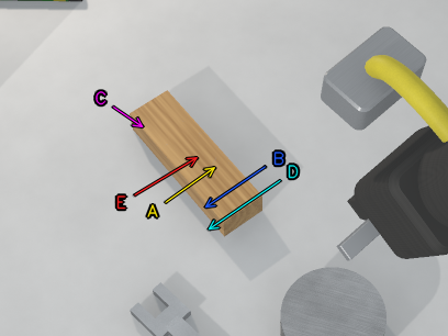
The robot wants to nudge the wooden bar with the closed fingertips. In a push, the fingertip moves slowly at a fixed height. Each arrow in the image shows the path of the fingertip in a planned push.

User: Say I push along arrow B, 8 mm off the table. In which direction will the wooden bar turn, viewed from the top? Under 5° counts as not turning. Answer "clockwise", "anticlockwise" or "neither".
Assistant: clockwise

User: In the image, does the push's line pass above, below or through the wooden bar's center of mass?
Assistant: Below it

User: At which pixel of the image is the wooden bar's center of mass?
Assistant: (195, 161)

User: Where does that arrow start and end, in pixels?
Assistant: From (265, 166) to (205, 207)
